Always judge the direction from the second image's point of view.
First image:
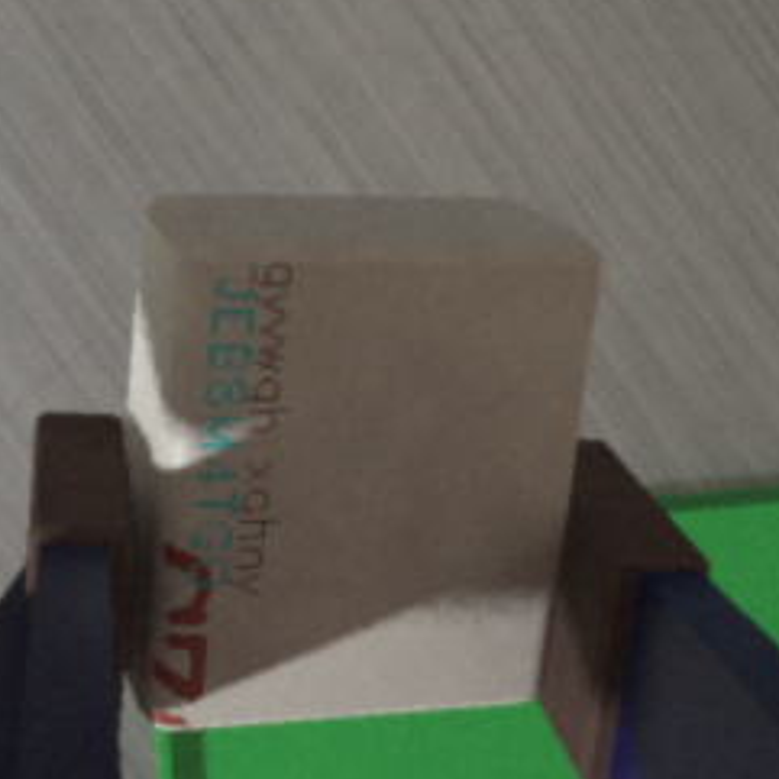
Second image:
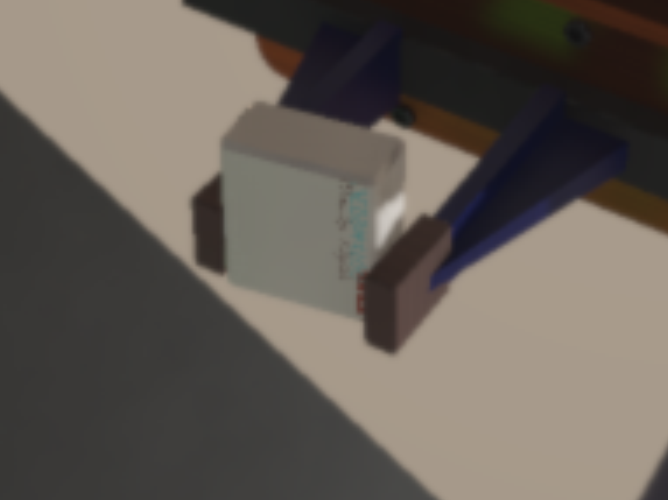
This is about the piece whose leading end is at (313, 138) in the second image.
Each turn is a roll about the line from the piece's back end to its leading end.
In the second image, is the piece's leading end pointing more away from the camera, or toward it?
toward
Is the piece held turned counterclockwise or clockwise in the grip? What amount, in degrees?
10 degrees counterclockwise
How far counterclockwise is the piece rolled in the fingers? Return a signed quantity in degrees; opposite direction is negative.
10
